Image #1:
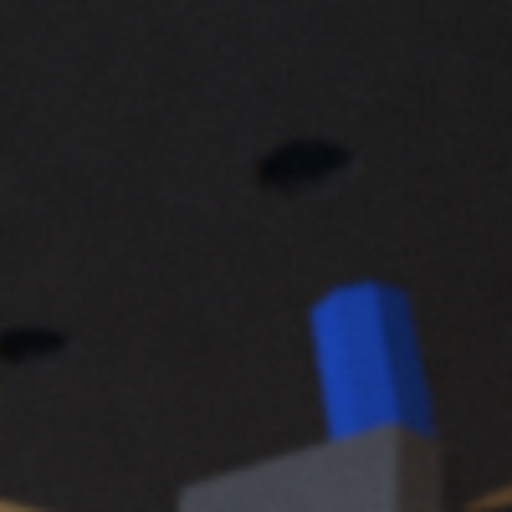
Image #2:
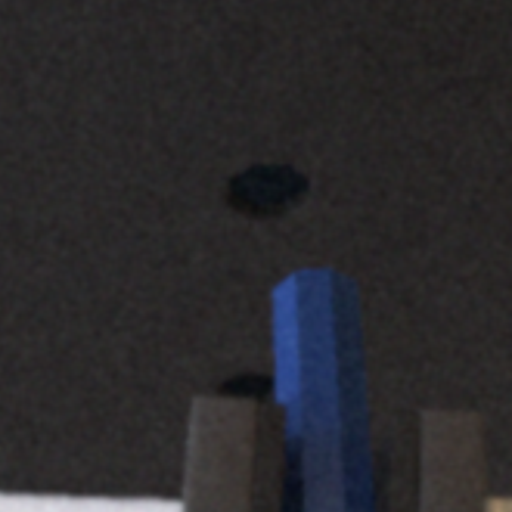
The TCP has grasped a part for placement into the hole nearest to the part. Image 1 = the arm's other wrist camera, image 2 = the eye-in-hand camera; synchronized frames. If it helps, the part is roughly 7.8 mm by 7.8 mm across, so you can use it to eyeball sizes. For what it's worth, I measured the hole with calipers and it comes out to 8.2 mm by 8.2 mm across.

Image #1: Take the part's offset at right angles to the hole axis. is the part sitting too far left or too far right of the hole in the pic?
too far right
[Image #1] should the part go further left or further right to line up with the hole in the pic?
further left
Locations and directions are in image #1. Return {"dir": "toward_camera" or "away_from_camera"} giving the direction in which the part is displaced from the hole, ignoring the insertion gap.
{"dir": "away_from_camera"}
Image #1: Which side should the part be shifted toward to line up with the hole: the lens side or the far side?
the lens side
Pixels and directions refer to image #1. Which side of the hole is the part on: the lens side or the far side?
the far side
